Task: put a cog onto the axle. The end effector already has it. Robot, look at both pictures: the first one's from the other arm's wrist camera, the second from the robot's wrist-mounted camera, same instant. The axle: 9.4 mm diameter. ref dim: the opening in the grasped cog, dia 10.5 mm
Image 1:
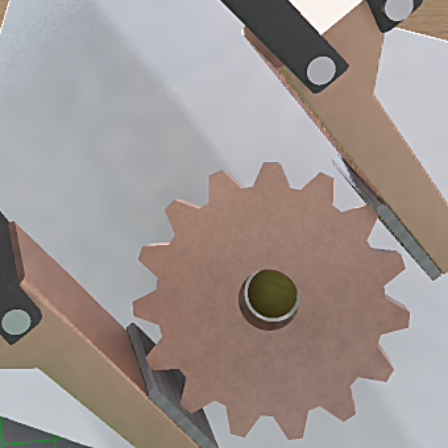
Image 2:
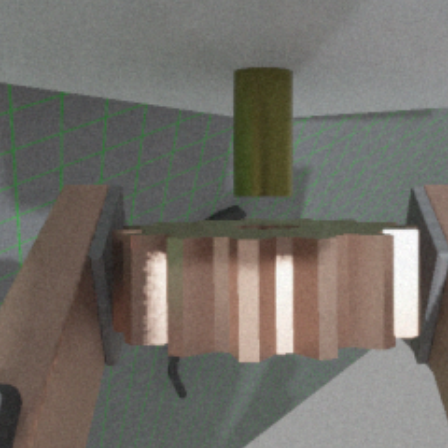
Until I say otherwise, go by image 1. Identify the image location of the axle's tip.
[272, 293]
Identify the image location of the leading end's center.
[272, 293]
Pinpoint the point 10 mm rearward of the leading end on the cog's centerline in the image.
[270, 297]
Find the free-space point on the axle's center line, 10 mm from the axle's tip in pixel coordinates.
[269, 297]
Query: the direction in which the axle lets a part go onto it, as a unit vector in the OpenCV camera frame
[0.17, 0.08, 0.98]
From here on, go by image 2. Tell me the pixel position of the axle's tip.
[263, 196]
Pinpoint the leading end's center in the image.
[266, 226]
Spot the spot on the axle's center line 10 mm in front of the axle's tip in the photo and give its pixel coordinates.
[263, 259]
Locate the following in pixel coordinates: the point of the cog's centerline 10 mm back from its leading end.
[267, 290]
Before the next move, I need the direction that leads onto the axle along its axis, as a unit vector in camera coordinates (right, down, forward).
[0.00, -1.00, 0.00]
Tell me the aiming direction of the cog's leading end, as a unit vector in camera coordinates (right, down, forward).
[-0.01, -1.00, -0.01]
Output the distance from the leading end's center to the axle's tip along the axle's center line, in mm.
4.8
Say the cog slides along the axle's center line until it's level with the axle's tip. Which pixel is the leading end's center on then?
[266, 196]
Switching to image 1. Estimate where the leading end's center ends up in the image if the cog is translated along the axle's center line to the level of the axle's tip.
[274, 291]
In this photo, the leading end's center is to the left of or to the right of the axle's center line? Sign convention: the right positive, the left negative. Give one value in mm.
0.4
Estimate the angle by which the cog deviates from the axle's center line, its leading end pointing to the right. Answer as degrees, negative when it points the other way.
0
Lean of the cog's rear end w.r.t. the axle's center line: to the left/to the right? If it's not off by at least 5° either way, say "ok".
ok
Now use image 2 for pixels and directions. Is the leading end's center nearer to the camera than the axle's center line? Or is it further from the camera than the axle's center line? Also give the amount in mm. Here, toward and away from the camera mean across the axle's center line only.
0.1 mm nearer
